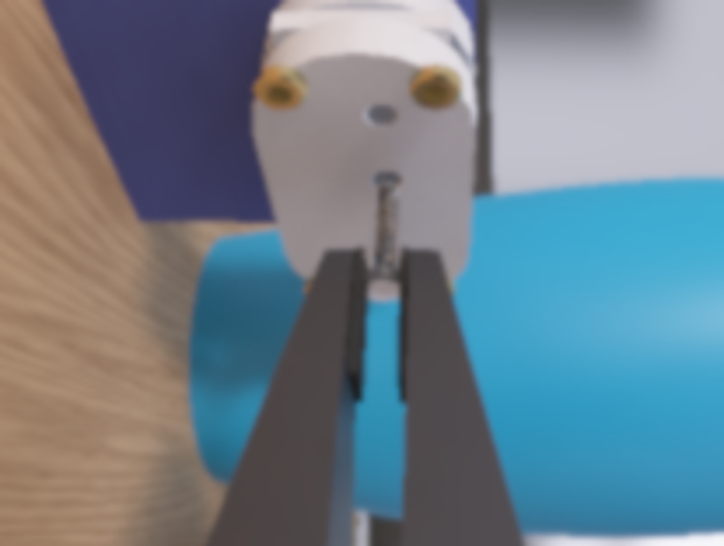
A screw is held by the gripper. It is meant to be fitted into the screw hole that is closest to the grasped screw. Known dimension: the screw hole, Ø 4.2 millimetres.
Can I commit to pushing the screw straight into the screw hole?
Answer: Yes. It's lined up and straight, so guide it straight in.
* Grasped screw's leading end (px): [387, 187]
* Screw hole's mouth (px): [386, 180]
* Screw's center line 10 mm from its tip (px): [385, 244]
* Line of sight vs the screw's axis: 52.9 degrees
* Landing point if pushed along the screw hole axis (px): [388, 181]
